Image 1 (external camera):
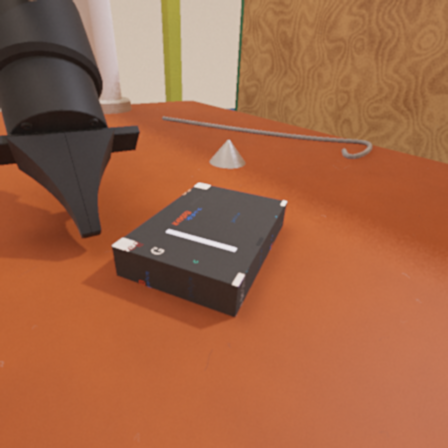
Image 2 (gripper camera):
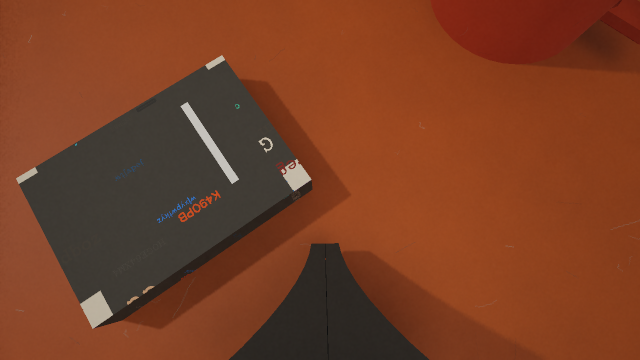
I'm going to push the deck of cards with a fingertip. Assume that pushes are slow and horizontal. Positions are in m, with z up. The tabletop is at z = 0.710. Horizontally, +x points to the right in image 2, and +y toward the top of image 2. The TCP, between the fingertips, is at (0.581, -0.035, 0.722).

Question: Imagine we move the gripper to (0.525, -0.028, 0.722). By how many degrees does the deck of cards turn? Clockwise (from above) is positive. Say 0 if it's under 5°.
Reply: 18

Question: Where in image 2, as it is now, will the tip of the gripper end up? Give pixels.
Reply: (184, 231)
